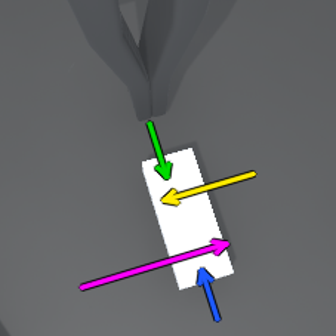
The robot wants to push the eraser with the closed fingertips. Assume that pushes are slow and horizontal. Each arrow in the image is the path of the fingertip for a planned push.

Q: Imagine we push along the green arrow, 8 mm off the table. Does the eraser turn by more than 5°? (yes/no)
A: no
